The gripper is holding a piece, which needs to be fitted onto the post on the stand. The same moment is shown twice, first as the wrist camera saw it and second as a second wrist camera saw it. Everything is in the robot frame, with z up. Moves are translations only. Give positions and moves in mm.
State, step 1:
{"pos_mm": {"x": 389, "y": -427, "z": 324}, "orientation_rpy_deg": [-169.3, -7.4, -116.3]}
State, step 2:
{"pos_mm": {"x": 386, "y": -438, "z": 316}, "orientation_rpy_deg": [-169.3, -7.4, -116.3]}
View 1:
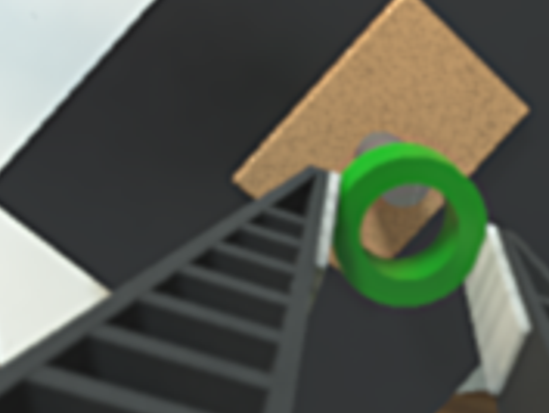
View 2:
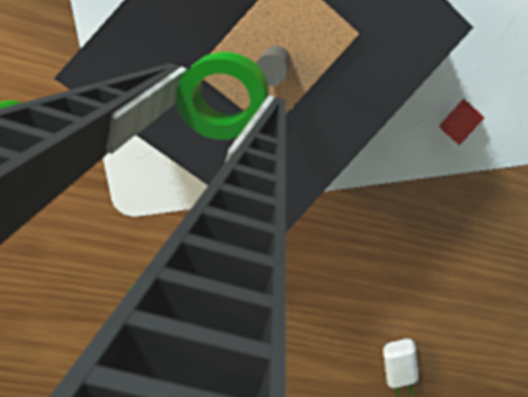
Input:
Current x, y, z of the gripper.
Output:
{"x": 386, "y": -438, "z": 316}
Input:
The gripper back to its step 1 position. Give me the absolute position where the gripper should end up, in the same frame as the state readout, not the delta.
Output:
{"x": 389, "y": -427, "z": 324}
